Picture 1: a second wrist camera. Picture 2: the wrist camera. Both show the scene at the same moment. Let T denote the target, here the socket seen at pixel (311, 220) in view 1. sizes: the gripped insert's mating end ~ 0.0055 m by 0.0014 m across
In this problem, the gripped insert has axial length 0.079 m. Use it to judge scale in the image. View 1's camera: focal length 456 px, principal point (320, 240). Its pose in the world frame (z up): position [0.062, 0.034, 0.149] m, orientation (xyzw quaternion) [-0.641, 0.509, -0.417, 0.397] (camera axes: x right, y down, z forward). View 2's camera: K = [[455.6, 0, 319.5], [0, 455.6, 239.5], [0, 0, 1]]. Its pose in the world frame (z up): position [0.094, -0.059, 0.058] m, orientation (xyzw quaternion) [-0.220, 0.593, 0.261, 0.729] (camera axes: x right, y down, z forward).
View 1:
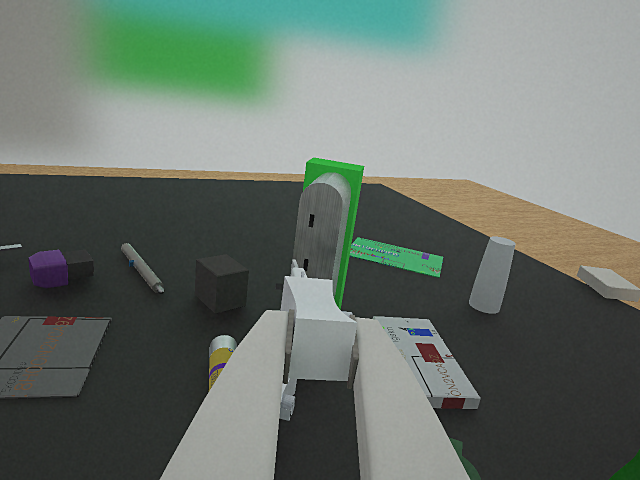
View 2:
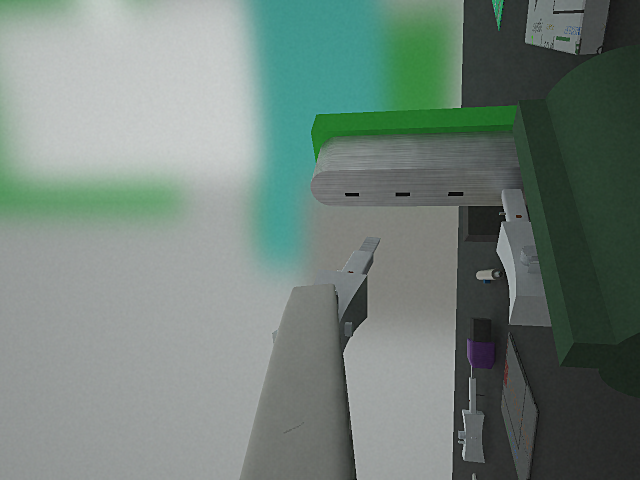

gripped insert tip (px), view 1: (293, 265)
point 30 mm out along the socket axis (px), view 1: (295, 240)
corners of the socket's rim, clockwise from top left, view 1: (310, 214), (314, 214), (312, 227), (308, 226)
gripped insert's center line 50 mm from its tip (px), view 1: (308, 309)
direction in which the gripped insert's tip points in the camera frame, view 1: [-0.15, -0.22, 0.96]
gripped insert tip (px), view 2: (373, 238)
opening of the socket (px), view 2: (352, 194)
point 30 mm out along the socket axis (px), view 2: (344, 240)
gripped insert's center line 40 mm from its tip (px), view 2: (345, 288)
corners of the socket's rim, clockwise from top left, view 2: (345, 192), (358, 192), (359, 196), (345, 196)
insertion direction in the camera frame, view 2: [0.15, -0.69, 0.70]
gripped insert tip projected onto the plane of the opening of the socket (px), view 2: (378, 194)
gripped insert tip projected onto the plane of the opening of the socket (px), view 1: (308, 244)
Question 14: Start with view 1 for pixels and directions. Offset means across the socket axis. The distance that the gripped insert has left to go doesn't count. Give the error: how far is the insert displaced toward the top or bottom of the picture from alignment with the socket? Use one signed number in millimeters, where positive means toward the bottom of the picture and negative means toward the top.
+12 mm
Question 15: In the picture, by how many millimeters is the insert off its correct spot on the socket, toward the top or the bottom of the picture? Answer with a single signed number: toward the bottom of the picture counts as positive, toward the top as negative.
+12 mm
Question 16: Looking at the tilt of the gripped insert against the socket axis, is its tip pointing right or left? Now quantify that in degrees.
left, 20 degrees
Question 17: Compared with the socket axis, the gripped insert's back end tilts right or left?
right
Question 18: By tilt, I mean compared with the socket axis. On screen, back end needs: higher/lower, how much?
Lower, 6°
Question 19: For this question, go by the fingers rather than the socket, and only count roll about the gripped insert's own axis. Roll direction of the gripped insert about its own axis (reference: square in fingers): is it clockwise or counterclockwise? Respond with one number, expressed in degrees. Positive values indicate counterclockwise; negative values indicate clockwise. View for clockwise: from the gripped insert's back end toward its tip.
-2
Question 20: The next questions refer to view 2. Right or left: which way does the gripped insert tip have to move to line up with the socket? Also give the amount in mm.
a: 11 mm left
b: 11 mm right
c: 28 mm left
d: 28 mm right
a
